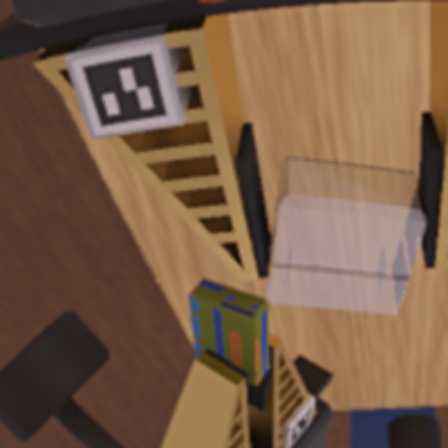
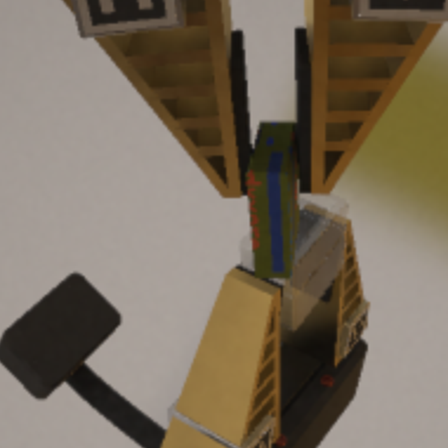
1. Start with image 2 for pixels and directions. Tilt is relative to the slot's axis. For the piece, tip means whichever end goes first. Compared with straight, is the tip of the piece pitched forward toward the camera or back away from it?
The tip is pitched forward toward the camera.

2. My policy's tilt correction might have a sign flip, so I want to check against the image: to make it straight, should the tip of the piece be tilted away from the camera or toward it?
The tip should be tilted away from the camera.

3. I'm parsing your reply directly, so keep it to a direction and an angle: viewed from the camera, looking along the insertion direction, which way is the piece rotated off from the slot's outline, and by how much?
counterclockwise 26°

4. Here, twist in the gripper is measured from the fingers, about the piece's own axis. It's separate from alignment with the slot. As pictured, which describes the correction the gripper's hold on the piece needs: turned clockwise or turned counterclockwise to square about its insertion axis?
It needs to be turned counterclockwise.

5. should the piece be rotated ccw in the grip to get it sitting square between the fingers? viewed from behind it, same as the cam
yes

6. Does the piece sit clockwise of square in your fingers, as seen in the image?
Yes

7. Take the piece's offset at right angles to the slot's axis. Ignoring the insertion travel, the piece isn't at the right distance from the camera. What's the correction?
Move it farther from the camera.

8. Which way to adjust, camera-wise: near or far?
Far.

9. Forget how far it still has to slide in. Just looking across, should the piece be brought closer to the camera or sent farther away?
farther away

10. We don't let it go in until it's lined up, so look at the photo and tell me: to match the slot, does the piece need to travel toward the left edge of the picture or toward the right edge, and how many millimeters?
Toward the right edge, 4 mm

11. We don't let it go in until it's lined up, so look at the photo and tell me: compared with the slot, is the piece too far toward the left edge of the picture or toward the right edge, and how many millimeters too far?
Toward the left edge, 4 mm
